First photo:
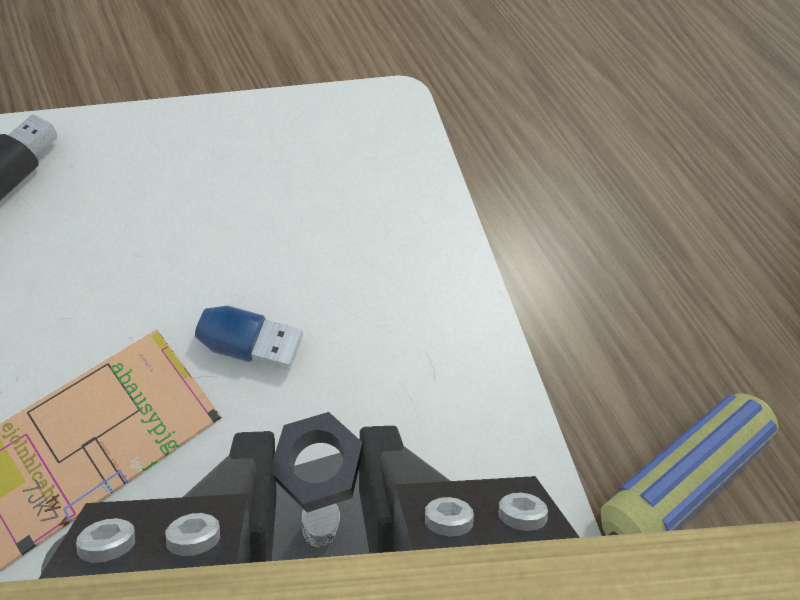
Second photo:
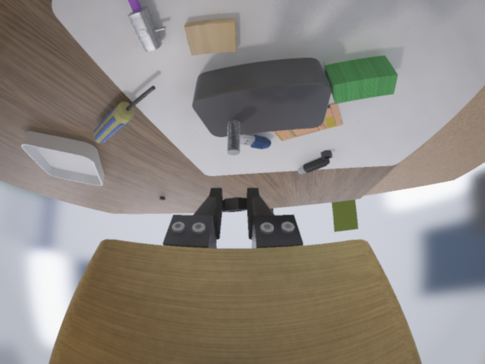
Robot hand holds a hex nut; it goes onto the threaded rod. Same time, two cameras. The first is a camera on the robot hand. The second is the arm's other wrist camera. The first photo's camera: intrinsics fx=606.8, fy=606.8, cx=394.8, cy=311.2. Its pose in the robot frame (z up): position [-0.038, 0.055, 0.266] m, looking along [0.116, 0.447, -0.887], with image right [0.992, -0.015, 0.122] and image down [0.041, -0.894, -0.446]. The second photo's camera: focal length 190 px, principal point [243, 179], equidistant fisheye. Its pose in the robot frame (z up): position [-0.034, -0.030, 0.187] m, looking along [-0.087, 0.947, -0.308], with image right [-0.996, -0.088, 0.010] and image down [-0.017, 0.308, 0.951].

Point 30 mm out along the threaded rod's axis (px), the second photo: [233, 202]
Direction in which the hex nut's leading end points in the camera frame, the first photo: [-0.04, 0.49, 0.87]
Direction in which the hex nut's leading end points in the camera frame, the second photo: [-0.09, -0.96, 0.25]
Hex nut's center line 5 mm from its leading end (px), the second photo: [234, 207]
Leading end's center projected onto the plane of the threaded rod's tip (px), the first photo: [318, 496]
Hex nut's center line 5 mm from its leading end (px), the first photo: [317, 459]
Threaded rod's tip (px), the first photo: [320, 515]
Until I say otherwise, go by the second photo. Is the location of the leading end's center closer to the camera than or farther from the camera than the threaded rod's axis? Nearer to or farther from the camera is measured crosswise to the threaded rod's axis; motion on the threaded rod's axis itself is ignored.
Farther
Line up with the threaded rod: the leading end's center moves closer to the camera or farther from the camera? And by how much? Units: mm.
4 mm closer
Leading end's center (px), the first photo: [319, 467]
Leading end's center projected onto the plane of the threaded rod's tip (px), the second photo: [234, 155]
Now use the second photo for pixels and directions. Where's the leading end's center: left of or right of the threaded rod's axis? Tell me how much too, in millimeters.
1 mm right
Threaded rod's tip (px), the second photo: [233, 152]
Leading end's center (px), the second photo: [234, 199]
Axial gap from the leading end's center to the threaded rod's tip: 27 mm
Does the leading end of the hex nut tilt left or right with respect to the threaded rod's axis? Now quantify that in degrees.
5° left
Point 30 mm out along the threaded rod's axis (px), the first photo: [323, 487]
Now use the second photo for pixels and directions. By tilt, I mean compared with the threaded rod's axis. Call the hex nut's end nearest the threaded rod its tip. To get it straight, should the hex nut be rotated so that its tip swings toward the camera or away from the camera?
Away from the camera
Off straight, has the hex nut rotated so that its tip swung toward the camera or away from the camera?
Toward the camera
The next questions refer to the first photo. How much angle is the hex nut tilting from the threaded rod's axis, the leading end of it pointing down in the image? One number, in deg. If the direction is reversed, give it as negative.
3
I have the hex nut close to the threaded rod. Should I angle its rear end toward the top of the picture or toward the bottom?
Bottom
